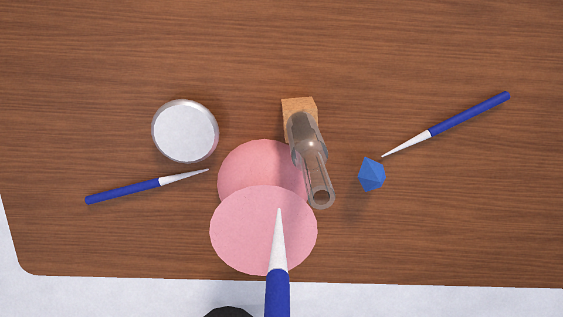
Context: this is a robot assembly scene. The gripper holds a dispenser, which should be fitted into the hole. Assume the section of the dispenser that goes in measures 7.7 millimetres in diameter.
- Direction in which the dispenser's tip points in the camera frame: [0.00, -0.40, 0.92]
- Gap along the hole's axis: 7.1 mm
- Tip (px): [278, 209]
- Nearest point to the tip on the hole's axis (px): [323, 204]
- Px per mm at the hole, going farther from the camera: 1.8
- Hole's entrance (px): [321, 197]
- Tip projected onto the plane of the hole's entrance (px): [278, 201]
